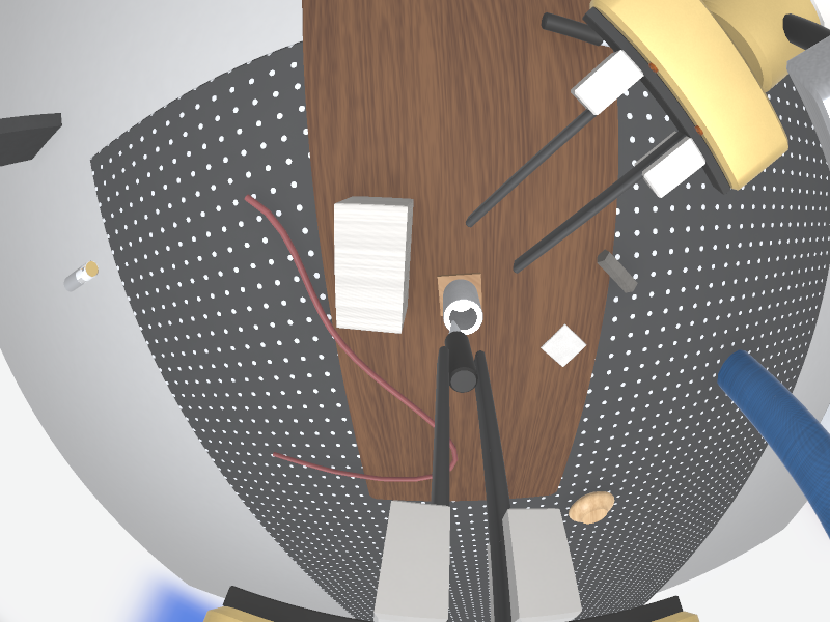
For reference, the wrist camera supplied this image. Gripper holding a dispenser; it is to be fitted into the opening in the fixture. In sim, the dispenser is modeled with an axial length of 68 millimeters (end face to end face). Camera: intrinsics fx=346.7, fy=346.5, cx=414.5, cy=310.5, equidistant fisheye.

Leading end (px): x=453, y=322
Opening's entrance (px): x=463, y=317
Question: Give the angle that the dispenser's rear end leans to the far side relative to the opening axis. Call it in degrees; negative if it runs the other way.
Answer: -5
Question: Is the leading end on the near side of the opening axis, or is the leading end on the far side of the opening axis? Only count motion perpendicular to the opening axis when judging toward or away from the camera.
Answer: Far side
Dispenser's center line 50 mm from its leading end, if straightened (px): x=455, y=369
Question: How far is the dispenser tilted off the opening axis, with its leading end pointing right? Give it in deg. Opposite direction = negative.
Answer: -3
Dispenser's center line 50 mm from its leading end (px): x=460, y=361
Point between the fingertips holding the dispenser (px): x=460, y=358
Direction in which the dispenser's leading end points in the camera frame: [0.04, -0.33, 0.94]
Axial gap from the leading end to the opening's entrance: 1.3 mm
